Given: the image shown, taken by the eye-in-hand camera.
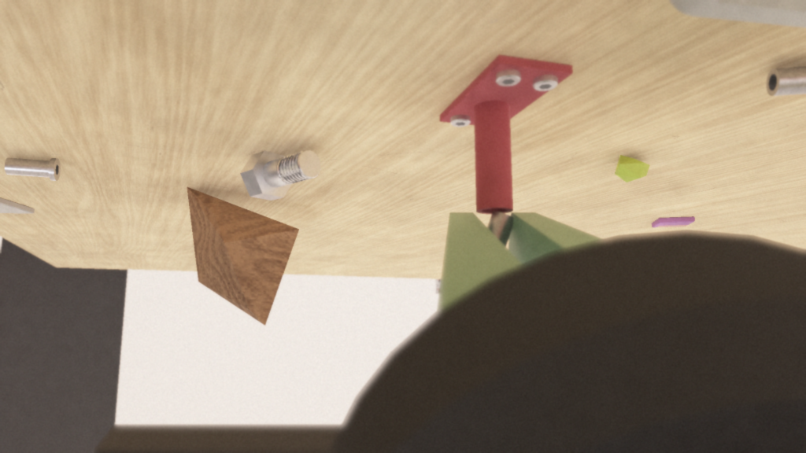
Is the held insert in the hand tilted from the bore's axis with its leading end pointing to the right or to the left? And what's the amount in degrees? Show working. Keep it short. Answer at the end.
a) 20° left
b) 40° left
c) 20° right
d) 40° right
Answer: Leading end at [503, 215]
10 mm back along its center line: [493, 245]
If it were straight, that would be at [504, 247]
The difference has a component of 11.4 px to the left
At about 3.28 px/mm, that's 11.4 / 3.28 = 3.5 mm
Its tail end leans asin(3.5 / 10) = 20° that way, so its leading end points to the right
Answer: c

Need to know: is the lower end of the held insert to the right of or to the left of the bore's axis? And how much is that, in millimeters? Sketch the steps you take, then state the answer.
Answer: Leading end at [503, 215], bore at [494, 210]
Gap along the axis ≈ 1.4 mm
Pushed straight in, it lands at [503, 211]
Its miss has a component of 9.2 px to the right
Scale that way ≈ 3.25 px/mm
Offset = 9.2 / 3.25 = 2.8 mm
Answer: right, 2.8 mm

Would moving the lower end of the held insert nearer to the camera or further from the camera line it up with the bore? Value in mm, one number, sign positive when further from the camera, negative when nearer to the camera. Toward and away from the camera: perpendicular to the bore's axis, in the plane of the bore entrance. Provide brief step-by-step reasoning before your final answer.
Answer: Leading end at [503, 215], bore at [494, 210]
Gap along the axis ≈ 1.4 mm
Pushed straight in, it lands at [503, 211]
Its miss has a component of 0.3 px further from the camera
Scale that way ≈ 0.59 px/mm
Offset = 0.3 / 0.59 = 0.5 mm
Answer: -0.5

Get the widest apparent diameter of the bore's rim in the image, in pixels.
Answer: 27 px

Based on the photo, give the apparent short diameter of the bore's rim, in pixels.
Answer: 5 px

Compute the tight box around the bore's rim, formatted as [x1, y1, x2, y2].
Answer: [481, 208, 508, 213]

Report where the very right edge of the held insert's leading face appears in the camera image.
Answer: [515, 219]

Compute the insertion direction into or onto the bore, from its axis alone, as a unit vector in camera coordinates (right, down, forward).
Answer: [0.00, -0.99, 0.16]

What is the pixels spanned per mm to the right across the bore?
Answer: 3.2

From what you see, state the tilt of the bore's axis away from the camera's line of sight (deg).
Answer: 79°

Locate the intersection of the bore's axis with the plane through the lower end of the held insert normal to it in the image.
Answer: [494, 215]
